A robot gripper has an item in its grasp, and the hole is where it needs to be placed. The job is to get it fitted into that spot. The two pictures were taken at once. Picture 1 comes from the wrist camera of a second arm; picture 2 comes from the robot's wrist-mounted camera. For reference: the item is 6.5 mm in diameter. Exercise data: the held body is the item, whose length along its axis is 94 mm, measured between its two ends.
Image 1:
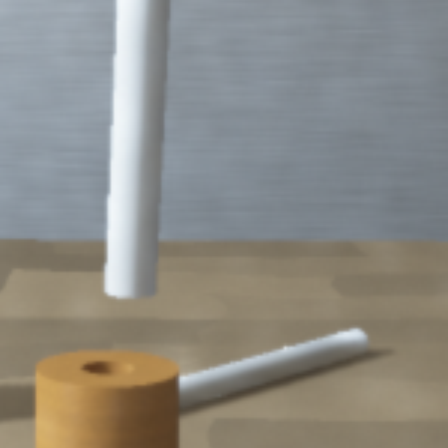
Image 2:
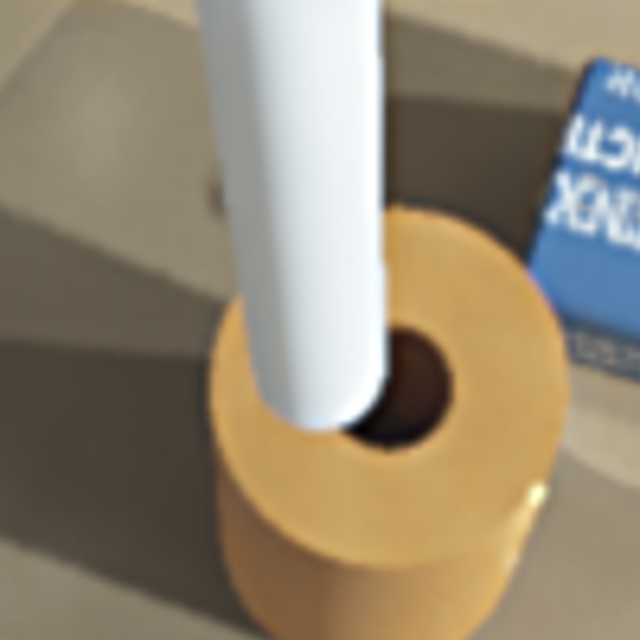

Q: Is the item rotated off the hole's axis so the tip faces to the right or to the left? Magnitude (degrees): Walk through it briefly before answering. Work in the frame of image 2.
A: Tip at (315, 363)
50 mm back along its center line: (293, 90)
If it were straight, that would be at (329, 125)
The difference has a component of 35.9 px to the left
At about 25.74 px/mm, that's 35.9 / 25.74 = 1.4 mm
Its tail end leans asin(1.4 / 50) = 2° that way, so its tip points to the right
Answer: 2 deg right

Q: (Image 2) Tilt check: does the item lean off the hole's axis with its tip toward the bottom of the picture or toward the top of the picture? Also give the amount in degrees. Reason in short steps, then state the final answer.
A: Tip at (315, 363)
50 mm back along its center line: (293, 90)
If it were straight, that would be at (329, 125)
The difference has a component of 35.0 px toward the top of the picture
At about 25.74 px/mm, that's 35.0 / 25.74 = 1.4 mm
Its tail end leans asin(1.4 / 50) = 2° that way, so its tip points toward the bottom of the picture
Answer: 2 deg down

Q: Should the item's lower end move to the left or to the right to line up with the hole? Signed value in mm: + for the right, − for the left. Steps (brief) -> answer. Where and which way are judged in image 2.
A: Tip at (315, 363), hole at (389, 387)
Gap along the axis ≈ 9.4 mm
Pushed straight in, it lands at (313, 397)
Its miss has a component of 76.0 px to the left
Scale that way ≈ 19.25 px/mm
Offset = 76.0 / 19.25 = 3.9 mm
Answer: 3.9

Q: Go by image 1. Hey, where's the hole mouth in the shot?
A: (107, 367)

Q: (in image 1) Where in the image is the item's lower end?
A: (130, 292)

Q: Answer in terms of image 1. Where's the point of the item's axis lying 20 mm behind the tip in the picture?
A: (137, 138)

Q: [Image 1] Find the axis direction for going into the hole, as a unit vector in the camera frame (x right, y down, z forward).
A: [0.01, 0.98, 0.19]

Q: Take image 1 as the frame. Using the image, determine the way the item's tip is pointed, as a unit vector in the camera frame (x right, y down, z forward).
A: [-0.03, 0.98, 0.20]

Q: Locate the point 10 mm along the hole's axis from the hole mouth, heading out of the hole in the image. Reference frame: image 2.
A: (395, 351)

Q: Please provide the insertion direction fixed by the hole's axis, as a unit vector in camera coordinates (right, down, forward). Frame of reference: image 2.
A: [0.00, 0.00, 1.00]

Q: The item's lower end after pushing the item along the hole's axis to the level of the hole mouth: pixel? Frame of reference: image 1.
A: (130, 362)

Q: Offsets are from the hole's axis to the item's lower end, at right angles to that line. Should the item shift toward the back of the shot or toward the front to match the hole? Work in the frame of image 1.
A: Toward the front

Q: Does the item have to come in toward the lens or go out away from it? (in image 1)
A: in
